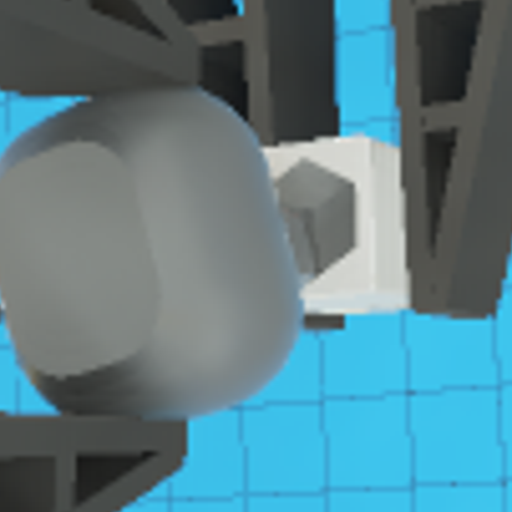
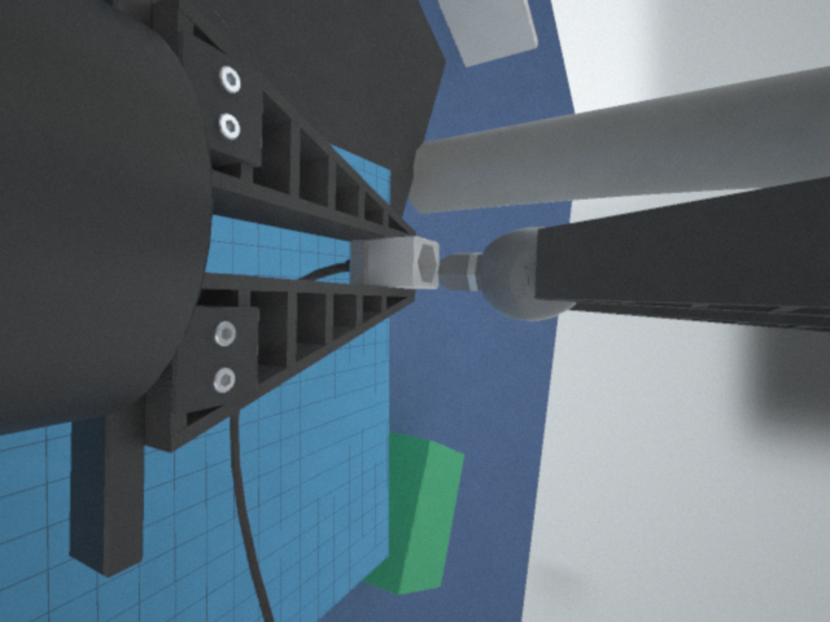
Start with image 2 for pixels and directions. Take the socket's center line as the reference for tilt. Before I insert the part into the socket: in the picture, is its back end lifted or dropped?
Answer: Dropped
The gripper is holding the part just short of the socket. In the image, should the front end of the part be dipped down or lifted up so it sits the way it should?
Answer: down
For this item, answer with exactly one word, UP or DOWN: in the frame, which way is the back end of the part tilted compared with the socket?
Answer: DOWN
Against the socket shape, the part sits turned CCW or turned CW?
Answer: CCW
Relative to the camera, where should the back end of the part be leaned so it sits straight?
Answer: Toward the camera
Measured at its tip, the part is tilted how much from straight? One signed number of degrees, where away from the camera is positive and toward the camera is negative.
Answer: -4°
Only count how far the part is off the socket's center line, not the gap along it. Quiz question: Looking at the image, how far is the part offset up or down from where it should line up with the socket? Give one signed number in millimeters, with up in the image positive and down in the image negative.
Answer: -2.4 mm
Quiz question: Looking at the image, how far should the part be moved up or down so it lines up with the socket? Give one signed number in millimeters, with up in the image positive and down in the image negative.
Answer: +2.4 mm
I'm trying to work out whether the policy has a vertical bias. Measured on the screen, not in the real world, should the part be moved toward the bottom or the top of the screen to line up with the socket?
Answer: Top
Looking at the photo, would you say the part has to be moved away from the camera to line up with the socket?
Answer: No
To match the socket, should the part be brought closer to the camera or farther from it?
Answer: Closer
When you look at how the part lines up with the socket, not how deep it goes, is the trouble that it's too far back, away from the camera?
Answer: Yes
